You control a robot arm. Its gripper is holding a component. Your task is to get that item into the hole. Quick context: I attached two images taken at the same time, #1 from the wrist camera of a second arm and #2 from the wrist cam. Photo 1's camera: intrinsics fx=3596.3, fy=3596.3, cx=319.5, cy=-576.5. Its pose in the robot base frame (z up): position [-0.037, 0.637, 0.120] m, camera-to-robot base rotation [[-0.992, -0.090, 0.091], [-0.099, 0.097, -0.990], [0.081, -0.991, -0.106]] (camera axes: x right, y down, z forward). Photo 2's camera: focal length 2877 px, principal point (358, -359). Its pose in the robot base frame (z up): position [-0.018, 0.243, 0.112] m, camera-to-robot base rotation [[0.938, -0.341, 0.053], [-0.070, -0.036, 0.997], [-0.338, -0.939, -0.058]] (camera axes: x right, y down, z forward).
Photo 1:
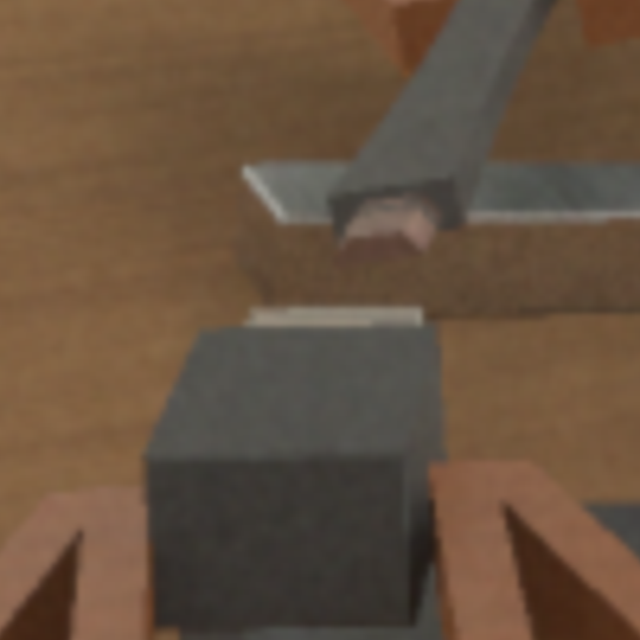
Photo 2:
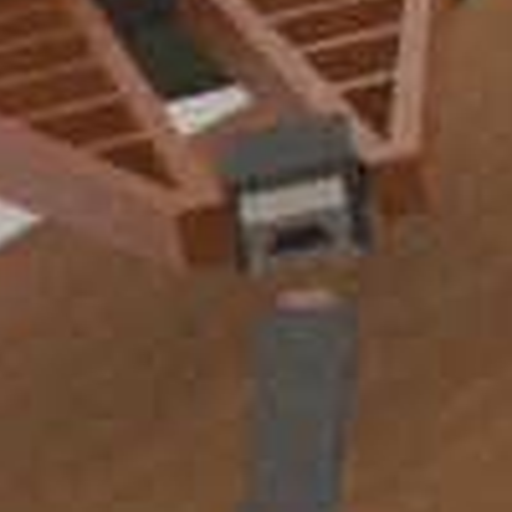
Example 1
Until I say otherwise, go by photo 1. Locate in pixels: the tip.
(376, 247)

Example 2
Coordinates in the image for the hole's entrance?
(341, 351)

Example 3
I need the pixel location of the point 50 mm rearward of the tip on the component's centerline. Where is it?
(500, 12)

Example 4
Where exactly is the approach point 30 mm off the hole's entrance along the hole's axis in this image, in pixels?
(400, 174)

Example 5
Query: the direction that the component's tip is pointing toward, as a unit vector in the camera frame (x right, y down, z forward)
[-0.18, 0.09, -0.98]

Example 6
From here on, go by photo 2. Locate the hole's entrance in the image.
(299, 238)

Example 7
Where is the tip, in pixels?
(308, 300)

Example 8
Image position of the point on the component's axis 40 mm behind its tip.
(289, 499)

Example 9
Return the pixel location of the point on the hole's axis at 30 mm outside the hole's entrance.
(315, 354)

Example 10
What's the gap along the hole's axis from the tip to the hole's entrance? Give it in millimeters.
16.7 mm

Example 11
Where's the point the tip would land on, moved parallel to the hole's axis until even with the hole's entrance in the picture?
(300, 239)

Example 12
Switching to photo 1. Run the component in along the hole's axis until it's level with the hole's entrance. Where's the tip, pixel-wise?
(341, 353)

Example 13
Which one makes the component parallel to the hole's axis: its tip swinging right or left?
Right

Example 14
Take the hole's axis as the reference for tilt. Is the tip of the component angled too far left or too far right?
Too far left

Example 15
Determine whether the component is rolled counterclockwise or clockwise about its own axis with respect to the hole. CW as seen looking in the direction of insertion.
Clockwise

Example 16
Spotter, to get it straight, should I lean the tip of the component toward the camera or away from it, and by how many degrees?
Toward the camera, 2°

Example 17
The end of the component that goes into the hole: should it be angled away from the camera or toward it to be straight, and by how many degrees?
Toward the camera, 2°
